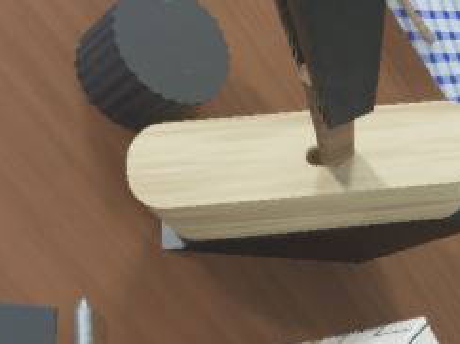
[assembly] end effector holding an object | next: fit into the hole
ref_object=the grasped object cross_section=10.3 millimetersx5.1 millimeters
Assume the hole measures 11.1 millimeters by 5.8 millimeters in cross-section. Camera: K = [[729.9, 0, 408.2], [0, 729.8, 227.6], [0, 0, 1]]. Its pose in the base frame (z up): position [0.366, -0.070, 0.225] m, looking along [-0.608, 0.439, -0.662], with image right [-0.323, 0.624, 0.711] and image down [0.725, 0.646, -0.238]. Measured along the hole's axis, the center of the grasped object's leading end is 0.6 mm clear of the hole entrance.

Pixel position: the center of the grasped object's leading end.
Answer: [338, 154]
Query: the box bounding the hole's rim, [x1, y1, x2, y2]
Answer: [305, 145, 343, 166]
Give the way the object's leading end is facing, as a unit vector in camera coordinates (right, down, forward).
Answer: [-0.07, 0.12, 0.99]
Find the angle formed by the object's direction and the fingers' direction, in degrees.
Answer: 7
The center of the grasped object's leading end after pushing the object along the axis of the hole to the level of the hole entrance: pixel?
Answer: [338, 155]
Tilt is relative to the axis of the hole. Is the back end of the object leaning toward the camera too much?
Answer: Yes
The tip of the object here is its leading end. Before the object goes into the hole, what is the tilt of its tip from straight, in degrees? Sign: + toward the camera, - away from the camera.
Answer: -7°
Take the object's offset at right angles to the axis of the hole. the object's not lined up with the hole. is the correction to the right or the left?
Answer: to the left
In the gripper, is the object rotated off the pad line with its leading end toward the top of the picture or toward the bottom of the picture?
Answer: Up
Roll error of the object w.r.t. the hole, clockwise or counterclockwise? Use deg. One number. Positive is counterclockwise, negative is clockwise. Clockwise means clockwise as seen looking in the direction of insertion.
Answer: 19
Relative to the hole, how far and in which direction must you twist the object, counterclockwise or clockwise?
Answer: Twist it 19° clockwise.
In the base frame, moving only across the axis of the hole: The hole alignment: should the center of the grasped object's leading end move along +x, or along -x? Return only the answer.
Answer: +x
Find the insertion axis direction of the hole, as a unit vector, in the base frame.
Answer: [-0.40, 0.54, -0.74]
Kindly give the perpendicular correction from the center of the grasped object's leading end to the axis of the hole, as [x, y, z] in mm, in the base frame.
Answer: [1.6, -2.4, -2.7]
